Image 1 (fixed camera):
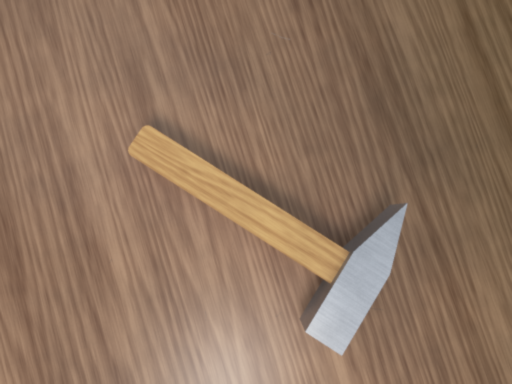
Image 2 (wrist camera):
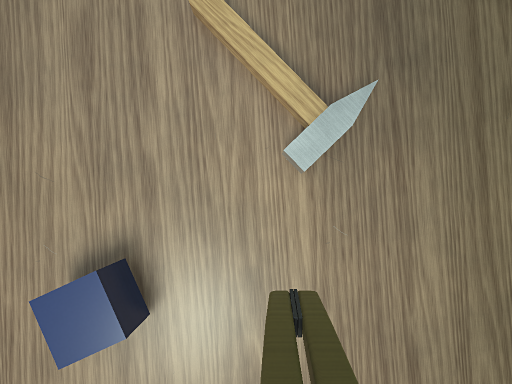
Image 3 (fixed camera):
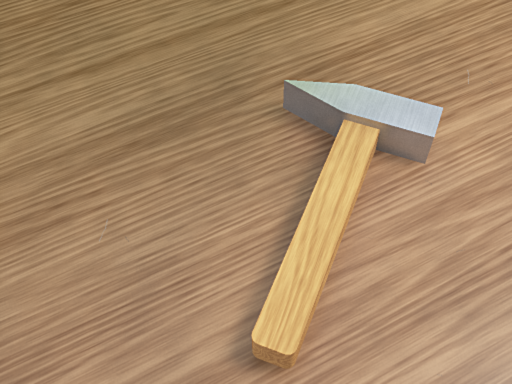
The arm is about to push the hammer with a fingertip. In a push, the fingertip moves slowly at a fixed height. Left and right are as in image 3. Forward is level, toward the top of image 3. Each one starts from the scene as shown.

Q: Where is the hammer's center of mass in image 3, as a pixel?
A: [367, 128]

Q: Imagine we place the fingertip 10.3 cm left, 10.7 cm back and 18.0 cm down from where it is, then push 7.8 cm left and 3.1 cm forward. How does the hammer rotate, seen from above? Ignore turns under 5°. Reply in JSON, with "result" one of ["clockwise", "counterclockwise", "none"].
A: {"result": "clockwise"}

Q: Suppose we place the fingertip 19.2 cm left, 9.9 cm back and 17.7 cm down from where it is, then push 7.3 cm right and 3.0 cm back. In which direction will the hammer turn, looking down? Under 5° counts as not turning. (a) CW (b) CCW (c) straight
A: b

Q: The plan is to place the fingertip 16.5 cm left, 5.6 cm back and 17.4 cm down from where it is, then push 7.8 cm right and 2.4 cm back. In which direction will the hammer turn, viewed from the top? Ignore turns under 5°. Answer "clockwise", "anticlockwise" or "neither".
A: anticlockwise

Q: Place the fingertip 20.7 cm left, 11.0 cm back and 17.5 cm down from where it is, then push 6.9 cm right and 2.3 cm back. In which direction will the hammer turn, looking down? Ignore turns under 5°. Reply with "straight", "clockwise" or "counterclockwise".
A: counterclockwise

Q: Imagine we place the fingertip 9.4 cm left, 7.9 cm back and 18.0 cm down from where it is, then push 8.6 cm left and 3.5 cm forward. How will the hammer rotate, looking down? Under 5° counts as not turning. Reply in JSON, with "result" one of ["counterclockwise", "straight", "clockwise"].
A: {"result": "clockwise"}

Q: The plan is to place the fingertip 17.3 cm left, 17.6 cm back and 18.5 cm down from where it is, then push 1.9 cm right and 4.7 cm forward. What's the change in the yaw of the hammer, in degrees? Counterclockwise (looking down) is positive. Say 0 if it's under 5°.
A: 0
